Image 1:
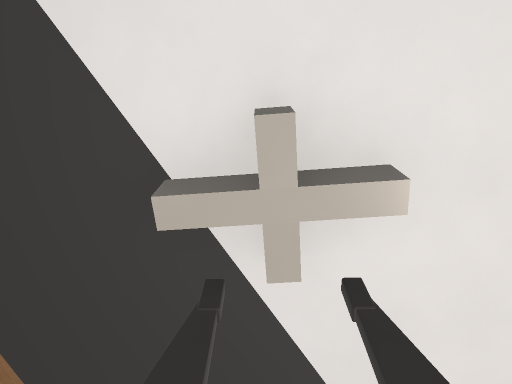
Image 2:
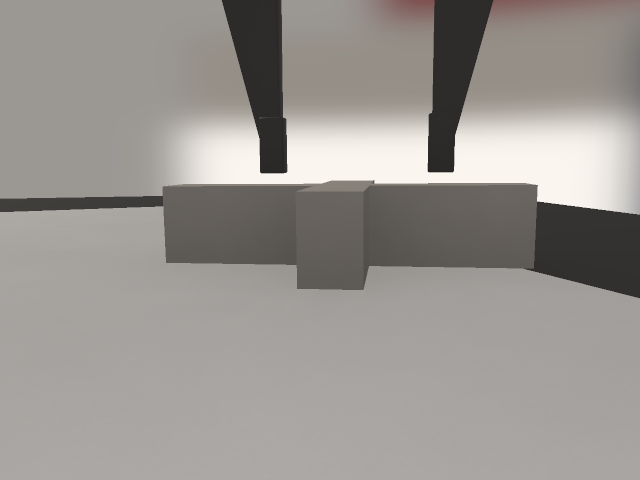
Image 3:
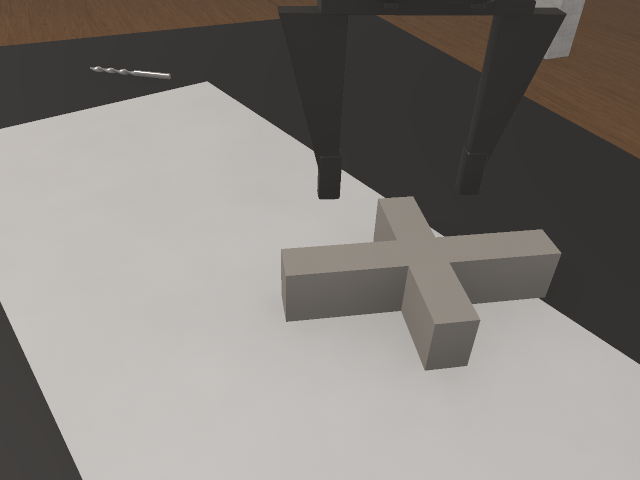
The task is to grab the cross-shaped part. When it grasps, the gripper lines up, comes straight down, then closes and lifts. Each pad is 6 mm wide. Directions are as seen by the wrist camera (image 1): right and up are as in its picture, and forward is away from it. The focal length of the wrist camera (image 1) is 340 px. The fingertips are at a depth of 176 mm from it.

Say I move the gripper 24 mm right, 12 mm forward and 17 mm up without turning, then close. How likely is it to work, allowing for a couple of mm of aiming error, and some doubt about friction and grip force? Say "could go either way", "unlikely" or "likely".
unlikely

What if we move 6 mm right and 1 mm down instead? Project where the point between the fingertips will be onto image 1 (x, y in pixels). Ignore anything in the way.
(295, 287)
